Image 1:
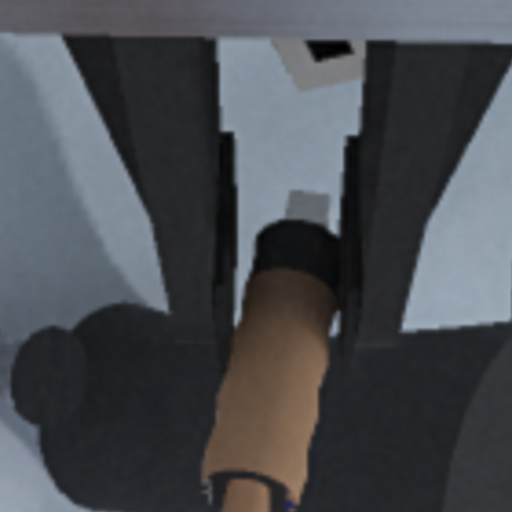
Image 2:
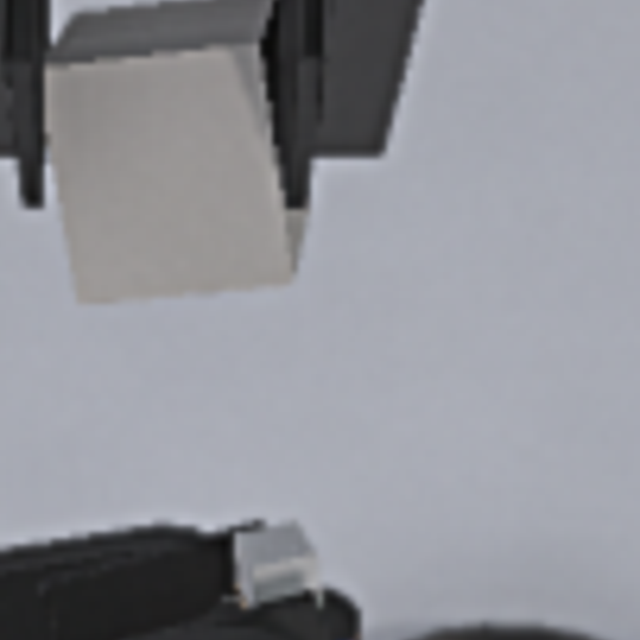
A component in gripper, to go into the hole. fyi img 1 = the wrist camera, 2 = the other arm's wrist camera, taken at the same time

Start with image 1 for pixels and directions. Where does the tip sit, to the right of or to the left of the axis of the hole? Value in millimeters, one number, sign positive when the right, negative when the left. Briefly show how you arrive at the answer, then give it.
Tip at (310, 204), hole at (327, 43)
Gap along the axis ≈ 22.6 mm
Pushed straight in, it lands at (318, 59)
Its miss has a component of 8.6 px to the left
Scale that way ≈ 8.11 px/mm
Offset = 8.6 / 8.11 = 1.1 mm
Final answer: -1.1
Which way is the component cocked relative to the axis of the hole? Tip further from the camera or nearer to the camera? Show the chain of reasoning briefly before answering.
If it were straight, the component would be seen about 53° from end-on
It's seen about 51° from end-on
Its tail end leans 53 - 51 = 2° nearer to the camera, so its tip points further from the camera
Final answer: further
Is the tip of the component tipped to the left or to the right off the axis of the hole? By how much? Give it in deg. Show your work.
Tip at (310, 204)
30 mm back along its center line: (263, 427)
If it were straight, that would be at (298, 435)
The difference has a component of 35.4 px to the left
At about 9.66 px/mm, that's 35.4 / 9.66 = 3.7 mm
Its tail end leans asin(3.7 / 30) = 7° that way, so its tip points to the right
Final answer: right, 7 deg
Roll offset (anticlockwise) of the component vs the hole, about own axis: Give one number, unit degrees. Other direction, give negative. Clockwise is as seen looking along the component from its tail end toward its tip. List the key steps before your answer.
Across its tip, its midline runs from (290, 201) to (330, 207)
Matched to the hole, that would run from (291, 206) to (329, 202)
So it's rolled about 22° clockwise
Final answer: -22
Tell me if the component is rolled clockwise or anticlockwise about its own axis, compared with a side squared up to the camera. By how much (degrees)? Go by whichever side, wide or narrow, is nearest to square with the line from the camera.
Hard to tell from this view: probably between 6 deg clockwise and 25 deg anticlockwise. A closer look or another angle would help.
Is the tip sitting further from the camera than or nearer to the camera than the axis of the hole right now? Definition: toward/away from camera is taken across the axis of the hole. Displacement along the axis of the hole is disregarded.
further
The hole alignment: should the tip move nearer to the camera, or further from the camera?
nearer
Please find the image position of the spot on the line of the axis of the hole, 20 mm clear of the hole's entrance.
(321, 172)
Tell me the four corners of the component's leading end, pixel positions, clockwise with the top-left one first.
(290, 188), (331, 194), (330, 220), (289, 214)
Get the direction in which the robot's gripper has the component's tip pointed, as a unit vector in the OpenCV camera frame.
[0.17, -0.83, 0.53]
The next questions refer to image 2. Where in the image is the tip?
(275, 543)
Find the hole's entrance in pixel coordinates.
(194, 257)
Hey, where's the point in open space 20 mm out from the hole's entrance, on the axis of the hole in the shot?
(237, 526)
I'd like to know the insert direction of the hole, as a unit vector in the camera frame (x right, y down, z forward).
[-0.15, -0.94, -0.31]
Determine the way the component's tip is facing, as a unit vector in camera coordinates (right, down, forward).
[-0.09, -0.90, -0.42]
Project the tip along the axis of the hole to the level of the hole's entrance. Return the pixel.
(229, 243)
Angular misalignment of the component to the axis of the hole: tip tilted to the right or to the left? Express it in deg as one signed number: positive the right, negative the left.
3
